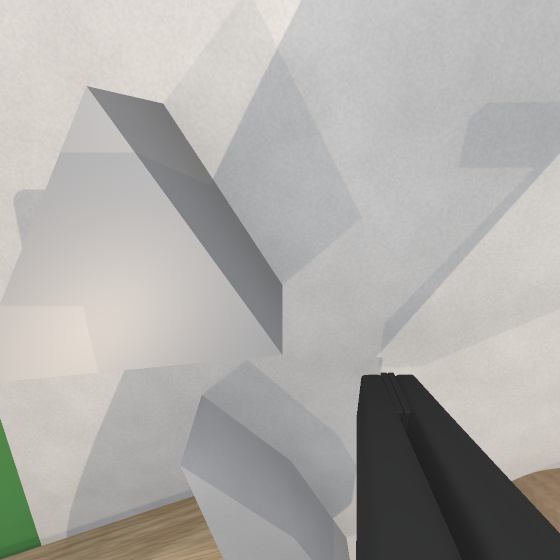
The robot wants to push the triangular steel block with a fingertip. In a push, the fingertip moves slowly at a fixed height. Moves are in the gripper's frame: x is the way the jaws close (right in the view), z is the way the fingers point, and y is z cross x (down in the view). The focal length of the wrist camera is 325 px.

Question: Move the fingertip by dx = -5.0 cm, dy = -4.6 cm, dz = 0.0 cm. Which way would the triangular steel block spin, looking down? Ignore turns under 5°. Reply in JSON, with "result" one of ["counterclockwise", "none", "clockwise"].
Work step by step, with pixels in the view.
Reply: The push goes from (383, 394) to (194, 246).
In the view, it goes mostly left.
The center of mass is at (145, 265). Projected to the push's height, it's at (150, 259).
The push's line passes above the center of mass.
Pushing left, above the center of mass, turns it counterclockwise.
Answer: {"result": "counterclockwise"}

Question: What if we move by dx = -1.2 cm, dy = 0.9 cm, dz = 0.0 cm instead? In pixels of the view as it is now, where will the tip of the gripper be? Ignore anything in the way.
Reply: (340, 416)
